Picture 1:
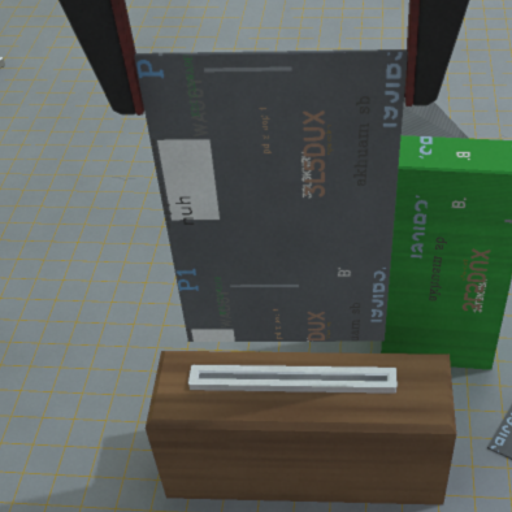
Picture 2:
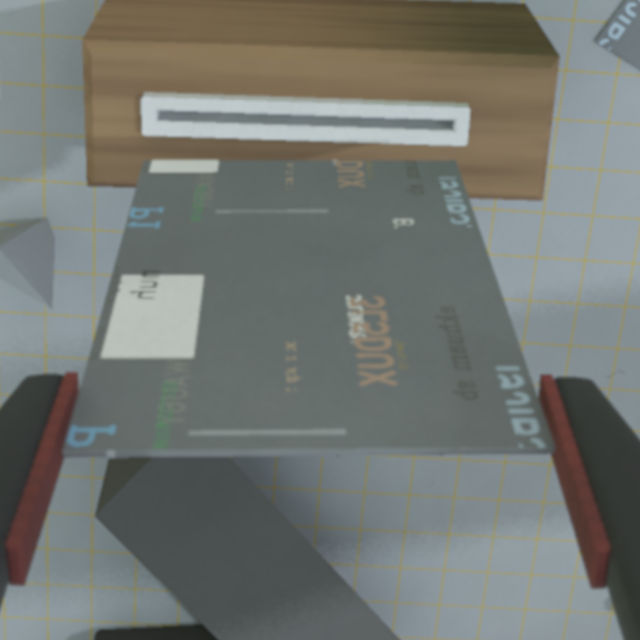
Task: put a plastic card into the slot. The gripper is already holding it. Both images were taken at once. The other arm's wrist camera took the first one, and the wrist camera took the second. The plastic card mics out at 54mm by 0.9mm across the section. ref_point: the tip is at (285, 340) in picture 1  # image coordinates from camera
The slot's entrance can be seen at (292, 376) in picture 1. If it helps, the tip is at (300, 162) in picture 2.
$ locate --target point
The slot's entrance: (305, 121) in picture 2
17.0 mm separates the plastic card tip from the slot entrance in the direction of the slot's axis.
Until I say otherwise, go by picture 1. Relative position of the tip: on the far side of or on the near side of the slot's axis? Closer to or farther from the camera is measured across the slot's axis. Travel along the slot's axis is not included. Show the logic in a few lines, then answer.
Picture 1: tip at (285, 340), slot at (292, 376)
Picture 2: tip at (300, 162), slot at (305, 121)
Let g be the gap along the axis, d the offset away from picture 1's camera, and s the offset to the right in picture 1
s ≈ -1.1 mm
In picture 1 it looks 9.8 mm out along the axis: 0.63 g + 0.78 d = 9.8
In picture 2 it looks 7.0 mm out along the axis: 0.34 g - 0.94 d - 0.06 s = 7.0
Solving: g = 17.1 mm, d = -1.2 mm
Answer: Near side

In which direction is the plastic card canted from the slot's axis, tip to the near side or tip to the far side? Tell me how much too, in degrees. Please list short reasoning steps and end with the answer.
Tip at (285, 340)
50 mm back along its center line: (278, 196)
If it were straight, that would be at (275, 196)
The difference has a component of 0.1 px to the near side
At about 2.75 px/mm, that's 0.1 / 2.75 = 0.0 mm
Its back end leans asin(0.0 / 50) = 0° that way
Answer: 0 degrees

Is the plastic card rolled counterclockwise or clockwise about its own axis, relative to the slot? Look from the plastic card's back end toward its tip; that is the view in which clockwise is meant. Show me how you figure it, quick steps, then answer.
Across its tip, its midline runs from (193, 341) to (379, 340)
Matched to the slot, that would run from (193, 338) to (379, 342)
So it's rolled about 2° counterclockwise
Answer: Counterclockwise
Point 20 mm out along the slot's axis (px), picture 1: (289, 330)
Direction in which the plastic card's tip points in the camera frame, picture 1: [0.03, 0.66, 0.75]
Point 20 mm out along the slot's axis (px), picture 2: (306, 161)
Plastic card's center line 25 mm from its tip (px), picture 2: (302, 222)
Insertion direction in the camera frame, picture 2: [-0.01, -0.38, 0.93]
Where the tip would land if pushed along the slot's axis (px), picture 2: (300, 128)
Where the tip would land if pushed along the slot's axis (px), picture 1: (288, 379)

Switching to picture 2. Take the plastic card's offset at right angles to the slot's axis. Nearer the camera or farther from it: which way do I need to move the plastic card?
Nearer the camera.

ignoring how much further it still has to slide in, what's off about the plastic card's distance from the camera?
it's too far

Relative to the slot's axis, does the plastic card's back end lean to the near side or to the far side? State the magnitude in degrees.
0 degrees
